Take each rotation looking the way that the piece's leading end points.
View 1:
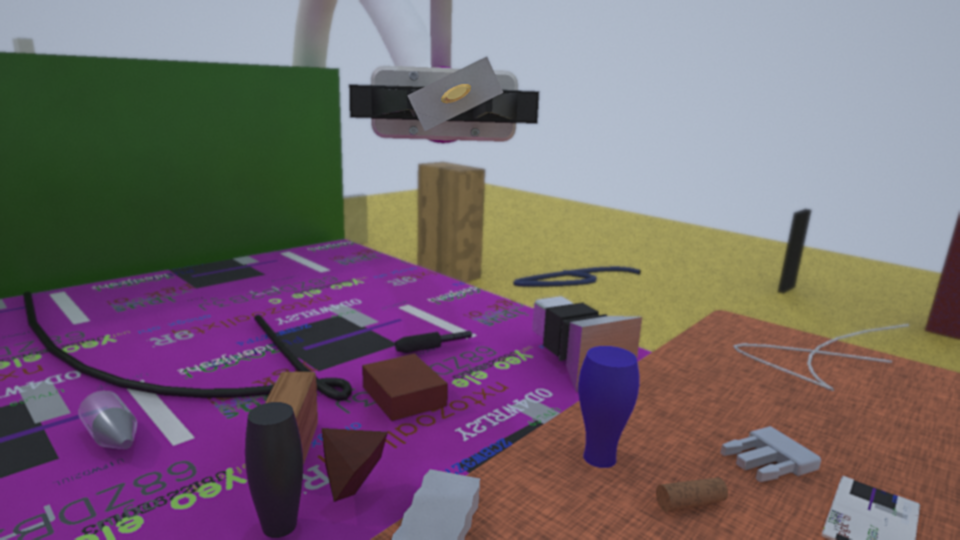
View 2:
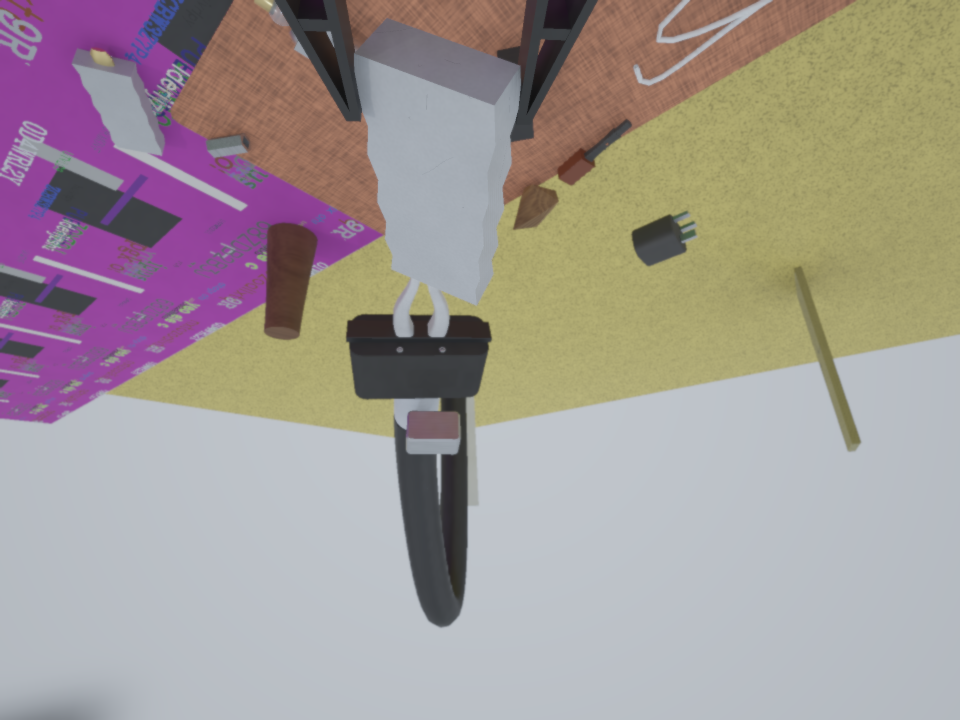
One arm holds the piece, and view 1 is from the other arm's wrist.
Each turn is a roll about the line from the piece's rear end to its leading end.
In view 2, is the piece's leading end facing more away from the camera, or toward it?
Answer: Away

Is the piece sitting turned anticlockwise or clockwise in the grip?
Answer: Clockwise

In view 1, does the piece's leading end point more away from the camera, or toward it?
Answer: Toward
